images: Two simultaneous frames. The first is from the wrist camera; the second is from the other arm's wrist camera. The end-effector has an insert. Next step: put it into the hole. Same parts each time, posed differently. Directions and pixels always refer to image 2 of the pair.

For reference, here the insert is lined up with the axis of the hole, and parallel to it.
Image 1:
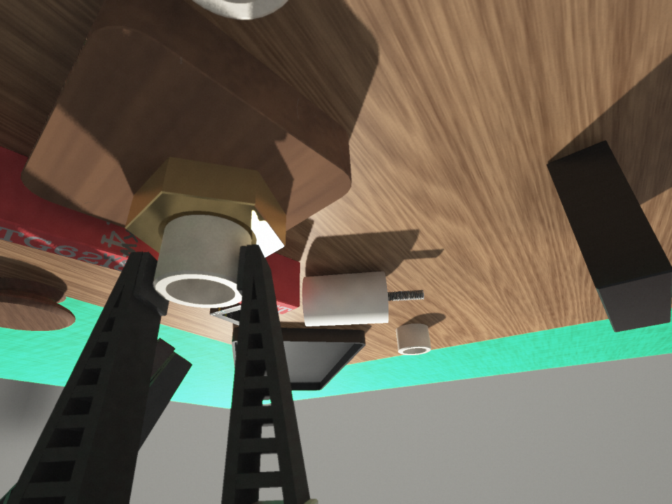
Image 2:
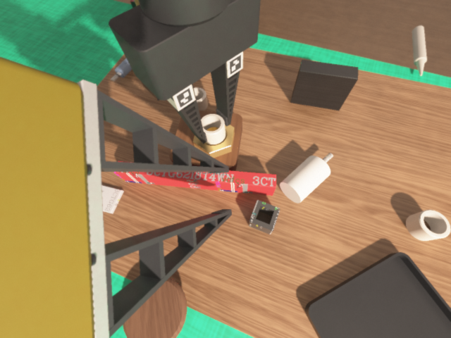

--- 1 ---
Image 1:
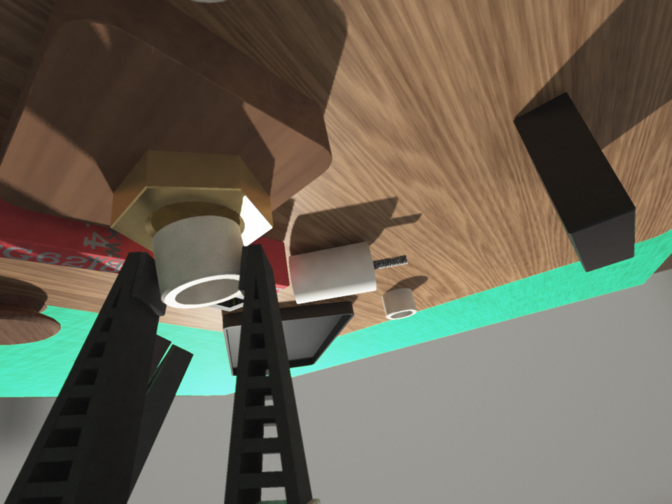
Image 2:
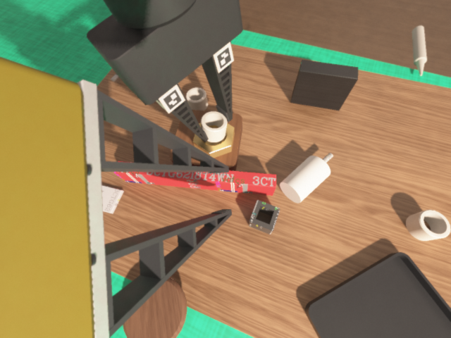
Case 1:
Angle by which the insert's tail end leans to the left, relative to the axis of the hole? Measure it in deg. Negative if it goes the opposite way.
-9
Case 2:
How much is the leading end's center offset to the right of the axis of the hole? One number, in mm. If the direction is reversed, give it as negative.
0
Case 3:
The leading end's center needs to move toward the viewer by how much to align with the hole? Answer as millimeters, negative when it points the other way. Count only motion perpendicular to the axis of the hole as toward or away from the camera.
0
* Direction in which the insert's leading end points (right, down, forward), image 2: [-0.11, 0.45, 0.89]
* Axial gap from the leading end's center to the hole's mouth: 4 mm

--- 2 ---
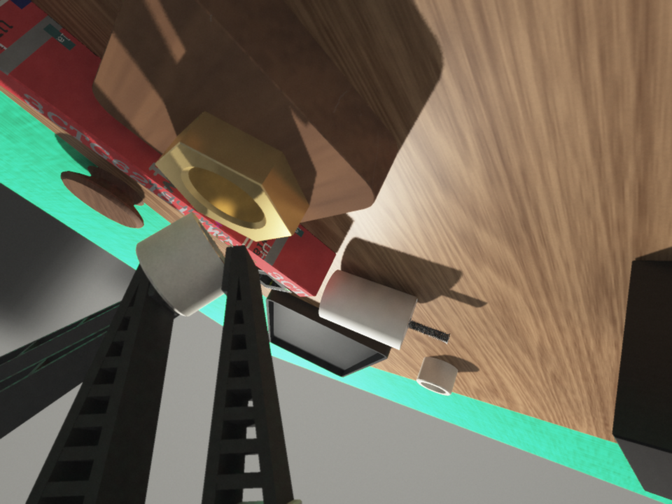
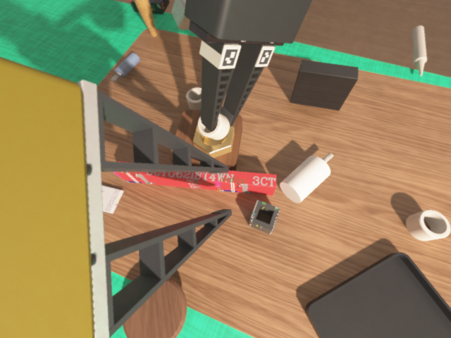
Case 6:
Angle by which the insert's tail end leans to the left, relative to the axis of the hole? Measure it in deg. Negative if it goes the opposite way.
26
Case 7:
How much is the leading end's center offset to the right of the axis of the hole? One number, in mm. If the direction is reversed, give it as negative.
6
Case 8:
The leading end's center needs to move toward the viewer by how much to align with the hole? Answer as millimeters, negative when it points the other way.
-2
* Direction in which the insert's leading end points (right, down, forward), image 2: [0.43, 0.03, 0.90]
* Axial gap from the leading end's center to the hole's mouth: 15 mm
